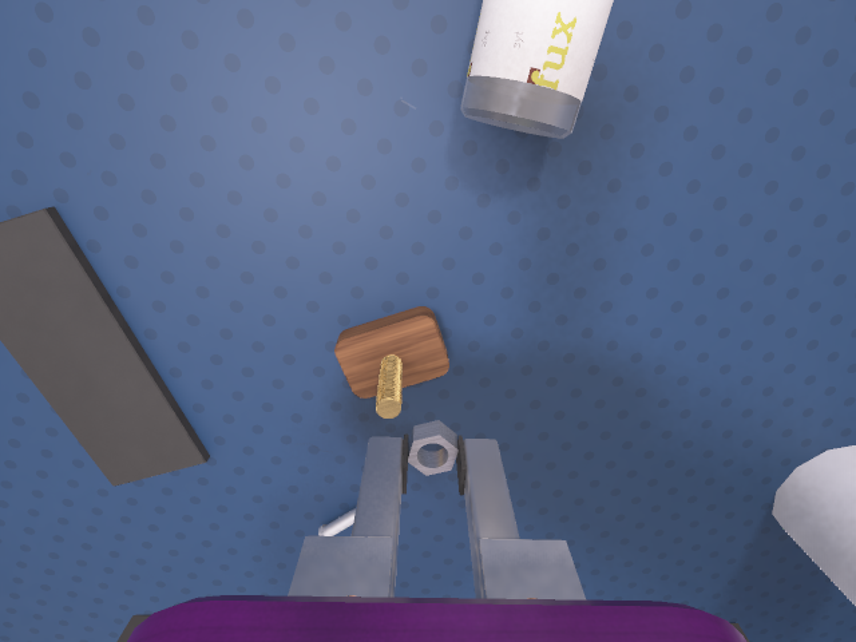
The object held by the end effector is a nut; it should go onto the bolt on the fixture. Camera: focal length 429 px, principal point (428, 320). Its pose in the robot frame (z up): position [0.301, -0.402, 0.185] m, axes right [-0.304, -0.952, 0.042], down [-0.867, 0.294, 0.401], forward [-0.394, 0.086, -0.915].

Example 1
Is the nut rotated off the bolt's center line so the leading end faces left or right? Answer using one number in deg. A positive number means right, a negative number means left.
2

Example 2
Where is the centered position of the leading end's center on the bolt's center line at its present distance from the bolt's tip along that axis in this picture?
(387, 427)

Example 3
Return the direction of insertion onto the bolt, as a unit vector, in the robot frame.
[0.00, 0.00, -1.00]

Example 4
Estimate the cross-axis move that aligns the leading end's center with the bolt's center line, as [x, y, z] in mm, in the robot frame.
[10.7, 13.6, 0.0]

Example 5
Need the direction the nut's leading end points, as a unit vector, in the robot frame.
[-0.01, -0.04, -1.00]

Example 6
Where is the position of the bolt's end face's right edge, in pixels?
(401, 408)

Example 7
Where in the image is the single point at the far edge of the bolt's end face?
(388, 419)

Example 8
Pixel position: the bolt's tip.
(388, 409)

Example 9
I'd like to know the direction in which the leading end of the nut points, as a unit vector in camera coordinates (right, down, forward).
[-0.01, -0.41, 0.91]

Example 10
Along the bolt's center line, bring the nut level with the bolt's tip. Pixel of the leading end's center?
(430, 421)

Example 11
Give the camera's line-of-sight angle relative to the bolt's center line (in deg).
35°

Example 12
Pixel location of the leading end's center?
(432, 439)

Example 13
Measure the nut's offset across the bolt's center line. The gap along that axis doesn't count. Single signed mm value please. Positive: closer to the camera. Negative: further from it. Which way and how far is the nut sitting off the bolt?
-5.9

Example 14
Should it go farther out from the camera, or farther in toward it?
Farther in toward the camera, 5.9 mm.

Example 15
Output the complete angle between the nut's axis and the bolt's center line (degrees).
2°
